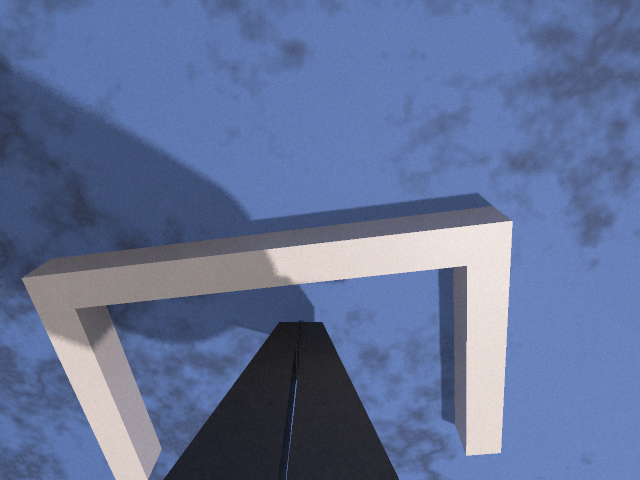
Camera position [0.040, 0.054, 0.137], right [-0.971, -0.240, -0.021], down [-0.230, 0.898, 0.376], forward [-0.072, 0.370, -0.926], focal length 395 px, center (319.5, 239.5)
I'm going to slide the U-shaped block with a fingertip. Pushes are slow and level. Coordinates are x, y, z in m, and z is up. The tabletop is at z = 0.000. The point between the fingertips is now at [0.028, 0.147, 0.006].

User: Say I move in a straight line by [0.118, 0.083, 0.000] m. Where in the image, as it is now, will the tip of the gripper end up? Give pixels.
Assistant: [5, 428]

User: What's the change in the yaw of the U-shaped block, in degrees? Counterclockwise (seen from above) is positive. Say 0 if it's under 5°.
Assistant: 0
